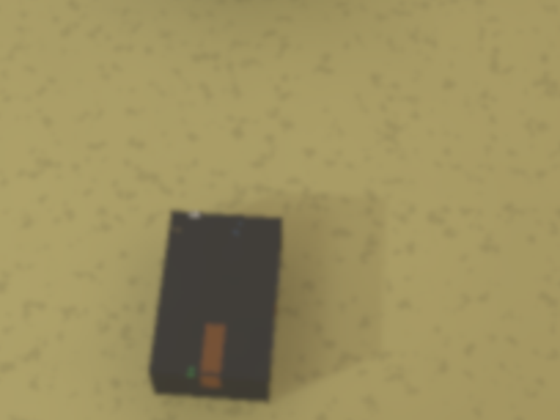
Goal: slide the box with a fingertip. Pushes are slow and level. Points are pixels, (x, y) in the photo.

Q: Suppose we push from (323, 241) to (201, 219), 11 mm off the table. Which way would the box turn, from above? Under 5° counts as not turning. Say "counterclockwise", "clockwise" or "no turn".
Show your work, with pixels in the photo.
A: In the photo, it goes mostly left.
The center of mass is at (219, 304).
The push's line passes above the center of mass.
Pushing left, above the center of mass, turns it counterclockwise.
Answer: counterclockwise
